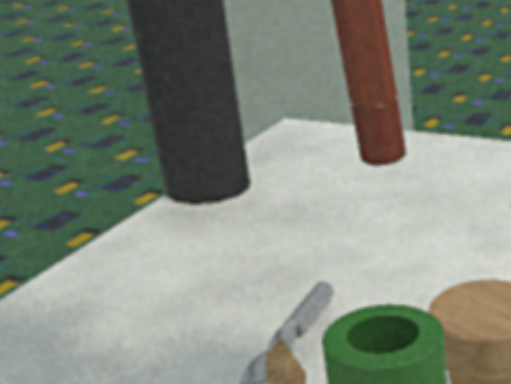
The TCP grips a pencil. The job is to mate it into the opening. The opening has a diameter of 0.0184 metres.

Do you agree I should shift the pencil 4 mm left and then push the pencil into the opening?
No. Tilt the pencil's tail end 5° right and 5° towards the camera, pivoting on its lower end. Then make that move, and guide it straight in.
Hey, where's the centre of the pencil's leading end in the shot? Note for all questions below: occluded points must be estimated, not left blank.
(384, 160)
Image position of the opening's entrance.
(383, 333)
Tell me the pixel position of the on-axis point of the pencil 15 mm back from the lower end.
(373, 95)
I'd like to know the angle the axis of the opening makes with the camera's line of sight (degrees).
58
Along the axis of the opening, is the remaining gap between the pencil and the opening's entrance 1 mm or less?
No
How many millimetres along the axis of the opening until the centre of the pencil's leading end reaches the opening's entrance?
45 mm
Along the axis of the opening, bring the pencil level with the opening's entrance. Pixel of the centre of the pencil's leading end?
(398, 328)
